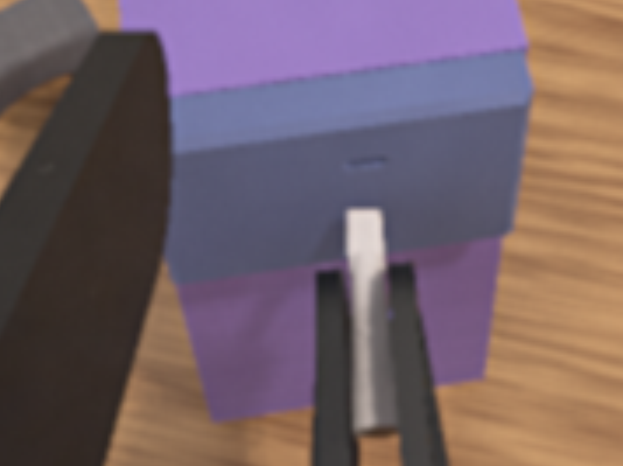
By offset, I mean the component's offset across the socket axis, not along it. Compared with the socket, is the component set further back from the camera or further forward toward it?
Further back

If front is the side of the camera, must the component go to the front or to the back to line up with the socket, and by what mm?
To the front, 11.3 mm.

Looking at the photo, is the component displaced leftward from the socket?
Yes

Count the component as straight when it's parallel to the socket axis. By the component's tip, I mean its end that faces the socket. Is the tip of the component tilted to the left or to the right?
The tip is tilted to the right.

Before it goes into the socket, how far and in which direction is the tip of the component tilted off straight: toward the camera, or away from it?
4° toward the camera

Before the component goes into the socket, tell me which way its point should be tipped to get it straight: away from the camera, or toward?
Away
